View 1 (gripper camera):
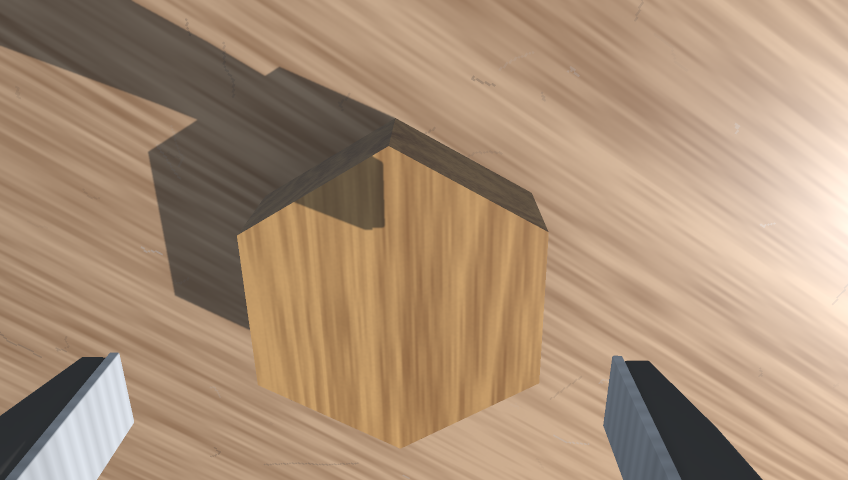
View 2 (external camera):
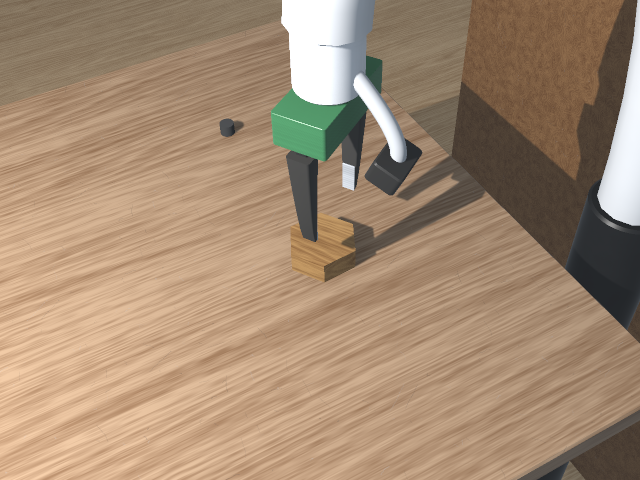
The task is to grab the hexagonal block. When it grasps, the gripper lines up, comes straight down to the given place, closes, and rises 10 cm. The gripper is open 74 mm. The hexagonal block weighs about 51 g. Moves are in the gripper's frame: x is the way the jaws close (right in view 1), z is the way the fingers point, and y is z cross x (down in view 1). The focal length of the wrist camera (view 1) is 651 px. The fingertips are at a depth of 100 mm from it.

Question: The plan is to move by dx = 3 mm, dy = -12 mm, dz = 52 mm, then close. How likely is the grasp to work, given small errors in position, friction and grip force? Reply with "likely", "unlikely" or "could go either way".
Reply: could go either way
